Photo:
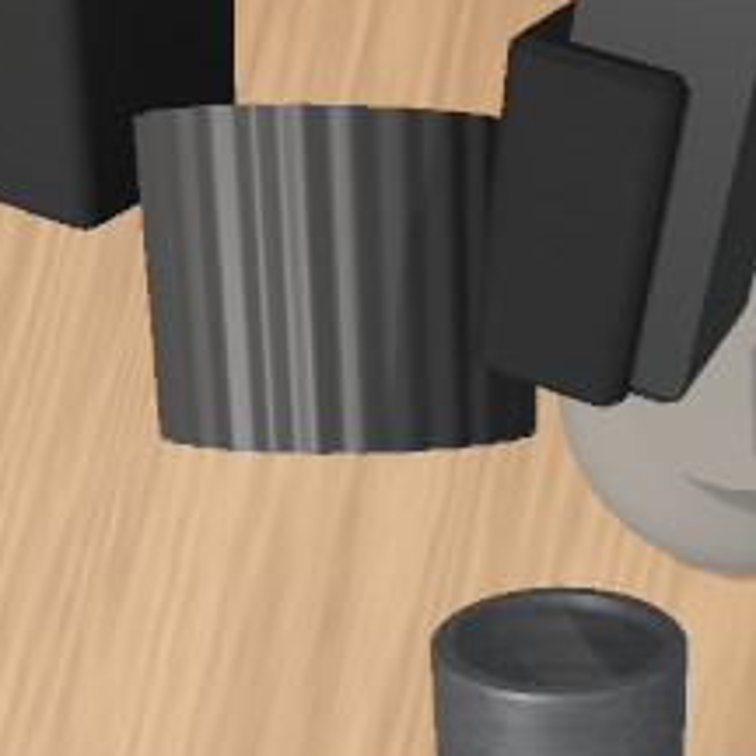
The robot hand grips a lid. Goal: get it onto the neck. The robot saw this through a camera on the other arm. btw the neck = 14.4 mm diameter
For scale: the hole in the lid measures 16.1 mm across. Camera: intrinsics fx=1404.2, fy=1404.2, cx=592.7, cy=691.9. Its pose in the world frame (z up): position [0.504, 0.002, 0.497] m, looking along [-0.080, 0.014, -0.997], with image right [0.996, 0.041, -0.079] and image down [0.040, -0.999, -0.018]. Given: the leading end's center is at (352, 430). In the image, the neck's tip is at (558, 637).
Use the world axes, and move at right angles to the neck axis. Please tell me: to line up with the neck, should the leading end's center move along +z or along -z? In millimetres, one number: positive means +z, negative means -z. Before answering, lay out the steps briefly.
Move right ≈ 10.7 mm, along [0.98, 0.09, -0.17]
Move to the far side ≈ -5.3 mm, along [-0.19, 0.48, -0.86]
z: 10.7 × -0.17 + -5.3 × -0.86 = 2.7 mm
So: +2.7
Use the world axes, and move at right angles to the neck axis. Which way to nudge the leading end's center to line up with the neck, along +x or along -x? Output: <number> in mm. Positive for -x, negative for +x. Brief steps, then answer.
Move right ≈ 10.7 mm, along [0.98, 0.09, -0.17]
Move to the far side ≈ -5.3 mm, along [-0.19, 0.48, -0.86]
x: 10.7 × 0.98 + -5.3 × -0.19 = 11.5 mm
So: -11.5
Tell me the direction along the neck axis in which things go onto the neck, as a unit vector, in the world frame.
[0.00, -0.87, -0.48]
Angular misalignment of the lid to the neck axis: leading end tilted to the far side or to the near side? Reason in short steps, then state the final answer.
If it were straight, the lid would be seen about 73° from end-on
It's seen about 84° from end-on
Its tail end leans 84 - 73 = 11° to the far side, so its leading end points to the near side
So: Near side
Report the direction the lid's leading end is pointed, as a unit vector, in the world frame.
[0.01, -0.95, -0.31]
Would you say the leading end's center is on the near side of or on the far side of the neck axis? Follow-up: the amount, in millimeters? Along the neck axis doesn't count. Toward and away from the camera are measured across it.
Far side, 5.3 mm
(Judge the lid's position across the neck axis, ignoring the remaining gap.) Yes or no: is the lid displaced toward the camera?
No
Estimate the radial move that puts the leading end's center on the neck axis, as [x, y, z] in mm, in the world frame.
[11.5, -1.5, 2.7]
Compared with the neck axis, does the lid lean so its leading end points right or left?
Left
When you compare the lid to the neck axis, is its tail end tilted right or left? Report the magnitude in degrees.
Right, 2 degrees
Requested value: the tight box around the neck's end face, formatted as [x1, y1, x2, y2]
[429, 585, 687, 697]
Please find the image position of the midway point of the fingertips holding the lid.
(343, 248)
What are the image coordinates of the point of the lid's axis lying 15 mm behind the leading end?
(339, 136)
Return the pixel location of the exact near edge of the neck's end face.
(570, 697)
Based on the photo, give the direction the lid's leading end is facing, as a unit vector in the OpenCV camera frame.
[-0.01, 0.96, 0.29]
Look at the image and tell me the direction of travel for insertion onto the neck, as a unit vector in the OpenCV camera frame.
[0.00, 0.88, 0.47]
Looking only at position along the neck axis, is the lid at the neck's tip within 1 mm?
No
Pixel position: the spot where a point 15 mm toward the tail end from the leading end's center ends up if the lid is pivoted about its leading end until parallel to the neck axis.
(327, 137)
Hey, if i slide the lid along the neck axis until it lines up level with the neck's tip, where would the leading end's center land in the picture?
(367, 606)
